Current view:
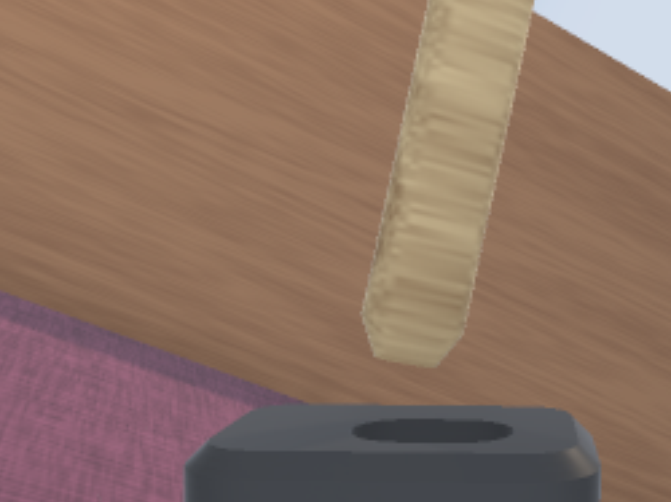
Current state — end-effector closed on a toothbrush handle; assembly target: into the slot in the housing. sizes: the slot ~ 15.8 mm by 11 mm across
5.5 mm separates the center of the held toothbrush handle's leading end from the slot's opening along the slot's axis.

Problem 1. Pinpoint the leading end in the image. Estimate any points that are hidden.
x=405, y=362
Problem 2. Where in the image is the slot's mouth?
x=432, y=430
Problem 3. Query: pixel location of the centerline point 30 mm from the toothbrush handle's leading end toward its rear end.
x=464, y=81
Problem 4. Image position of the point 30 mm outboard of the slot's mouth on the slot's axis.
x=434, y=117
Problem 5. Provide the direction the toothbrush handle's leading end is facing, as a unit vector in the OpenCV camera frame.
[-0.21, 0.98, 0.00]
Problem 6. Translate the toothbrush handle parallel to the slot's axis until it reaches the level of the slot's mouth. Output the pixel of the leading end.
x=404, y=414
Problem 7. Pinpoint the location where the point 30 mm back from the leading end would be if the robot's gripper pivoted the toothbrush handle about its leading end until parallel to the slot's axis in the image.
x=405, y=70
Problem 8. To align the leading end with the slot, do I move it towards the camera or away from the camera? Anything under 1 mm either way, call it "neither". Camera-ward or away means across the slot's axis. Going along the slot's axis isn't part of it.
Towards
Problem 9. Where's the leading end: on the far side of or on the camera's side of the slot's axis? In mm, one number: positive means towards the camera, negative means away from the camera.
-8.3
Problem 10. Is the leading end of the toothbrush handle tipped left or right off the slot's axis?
Left
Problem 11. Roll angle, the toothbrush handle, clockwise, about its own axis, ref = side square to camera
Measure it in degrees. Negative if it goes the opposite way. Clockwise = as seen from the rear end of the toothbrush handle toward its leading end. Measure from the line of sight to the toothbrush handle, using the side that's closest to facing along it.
-20.1
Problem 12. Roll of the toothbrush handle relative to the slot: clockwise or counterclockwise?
Counterclockwise
